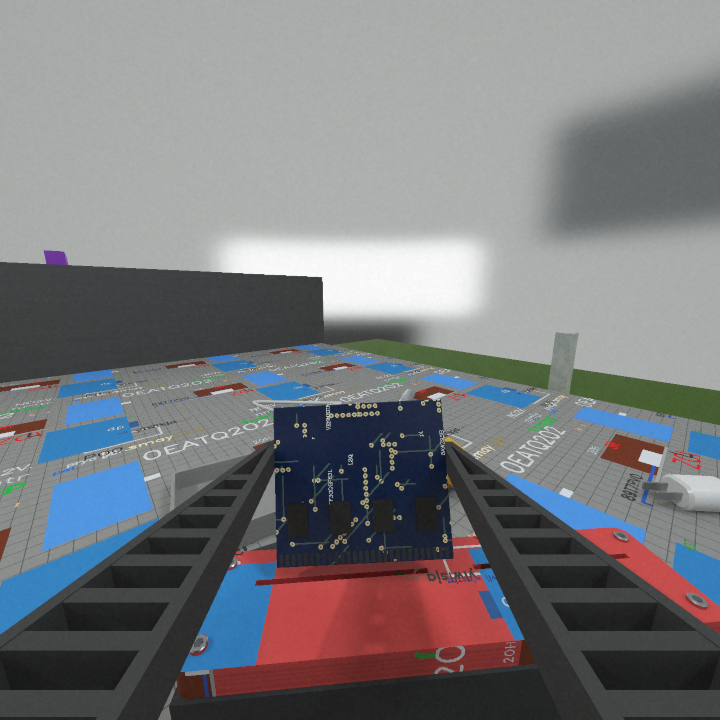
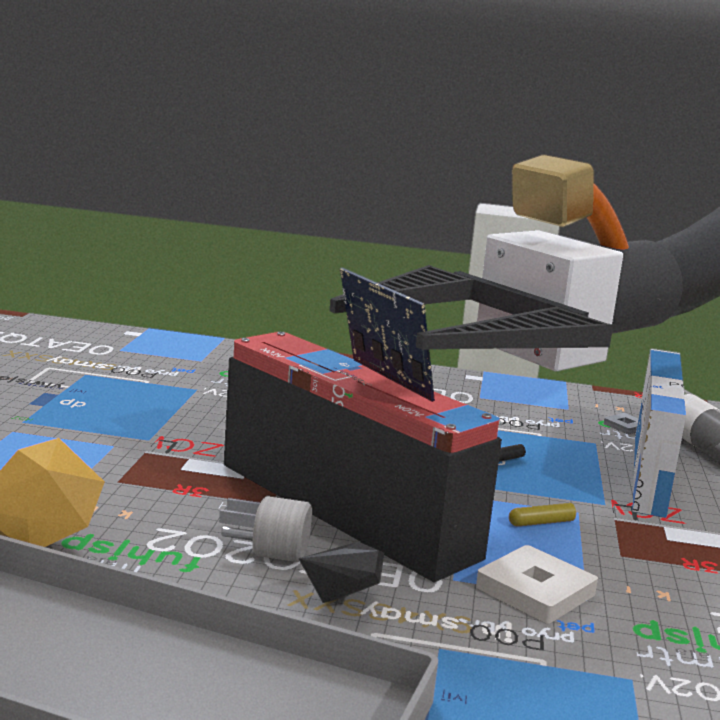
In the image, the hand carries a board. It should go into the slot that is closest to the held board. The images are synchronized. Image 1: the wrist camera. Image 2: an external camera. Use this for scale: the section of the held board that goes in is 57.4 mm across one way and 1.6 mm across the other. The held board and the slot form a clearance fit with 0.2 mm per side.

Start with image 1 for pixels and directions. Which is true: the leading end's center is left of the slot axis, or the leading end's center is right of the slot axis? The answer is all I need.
Right
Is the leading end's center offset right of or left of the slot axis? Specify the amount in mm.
Right, 7.2 mm
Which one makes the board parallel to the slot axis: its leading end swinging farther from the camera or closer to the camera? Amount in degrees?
Farther, 18°
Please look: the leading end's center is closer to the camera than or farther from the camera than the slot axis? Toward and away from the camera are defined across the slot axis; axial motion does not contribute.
Closer
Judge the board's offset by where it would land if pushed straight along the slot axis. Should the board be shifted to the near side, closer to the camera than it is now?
No
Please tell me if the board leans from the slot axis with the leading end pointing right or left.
Right
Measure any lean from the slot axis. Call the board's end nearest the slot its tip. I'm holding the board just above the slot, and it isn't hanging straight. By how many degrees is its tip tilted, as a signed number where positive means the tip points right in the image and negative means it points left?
3°
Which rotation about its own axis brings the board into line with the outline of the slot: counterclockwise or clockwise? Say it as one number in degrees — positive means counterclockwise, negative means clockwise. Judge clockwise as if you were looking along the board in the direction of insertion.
5
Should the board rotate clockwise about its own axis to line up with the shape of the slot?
No
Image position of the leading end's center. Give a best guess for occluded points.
(365, 562)
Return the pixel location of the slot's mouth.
(343, 576)
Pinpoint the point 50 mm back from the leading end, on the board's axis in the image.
(357, 407)
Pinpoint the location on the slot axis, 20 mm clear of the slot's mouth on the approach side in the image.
(342, 525)
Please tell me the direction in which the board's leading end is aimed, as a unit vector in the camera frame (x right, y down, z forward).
[0.05, 0.99, -0.10]
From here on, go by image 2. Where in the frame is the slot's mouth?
(399, 398)
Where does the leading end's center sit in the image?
(392, 380)
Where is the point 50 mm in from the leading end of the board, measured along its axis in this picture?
(380, 288)
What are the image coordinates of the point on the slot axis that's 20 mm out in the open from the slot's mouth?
(403, 358)
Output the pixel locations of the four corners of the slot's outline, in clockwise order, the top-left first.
(356, 382), (359, 381), (445, 416), (442, 417)
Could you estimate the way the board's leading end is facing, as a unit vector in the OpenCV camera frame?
[0.12, 0.84, 0.52]
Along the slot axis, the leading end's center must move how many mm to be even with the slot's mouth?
7.0 mm
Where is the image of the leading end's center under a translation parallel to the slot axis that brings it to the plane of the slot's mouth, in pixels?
(391, 393)
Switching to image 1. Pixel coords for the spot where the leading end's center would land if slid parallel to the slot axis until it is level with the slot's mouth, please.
(365, 579)
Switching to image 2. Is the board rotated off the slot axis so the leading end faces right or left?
Right
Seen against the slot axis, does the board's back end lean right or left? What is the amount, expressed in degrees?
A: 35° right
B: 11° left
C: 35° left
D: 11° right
B
